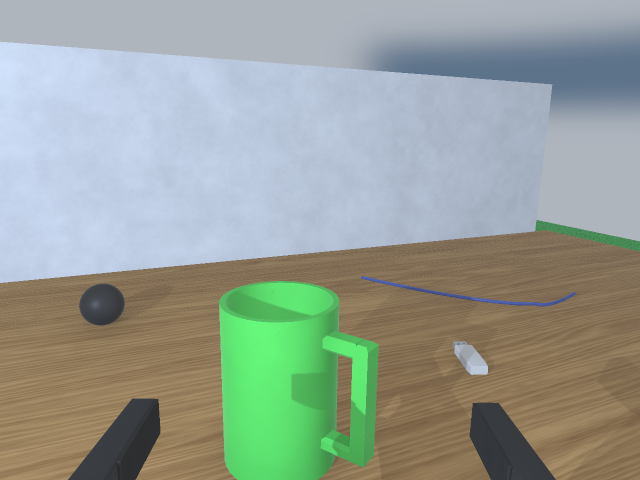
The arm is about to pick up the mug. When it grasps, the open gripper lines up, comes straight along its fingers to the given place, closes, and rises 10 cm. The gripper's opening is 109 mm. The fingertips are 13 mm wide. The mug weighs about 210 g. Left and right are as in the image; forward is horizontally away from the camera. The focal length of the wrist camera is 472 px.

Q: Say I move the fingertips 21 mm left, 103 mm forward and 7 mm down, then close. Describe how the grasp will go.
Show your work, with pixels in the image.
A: Open fingertips: (183, 319) and (375, 321)
Their height above the table: 93 mm
Way in: clear.
The fingers overlap it by 28 mm from their tips.
Width at the pads: 82 mm
Once gripped, the pads press on it head-on.
Weight: about 210 g
Center of mass: (288, 389)
The pads can hold that.
Answer: It's held firmly, and lifts cleanly.

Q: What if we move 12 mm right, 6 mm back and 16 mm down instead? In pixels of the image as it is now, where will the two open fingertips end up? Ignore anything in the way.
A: (191, 468) and (507, 471)

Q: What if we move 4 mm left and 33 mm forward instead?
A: (175, 369) and (436, 373)
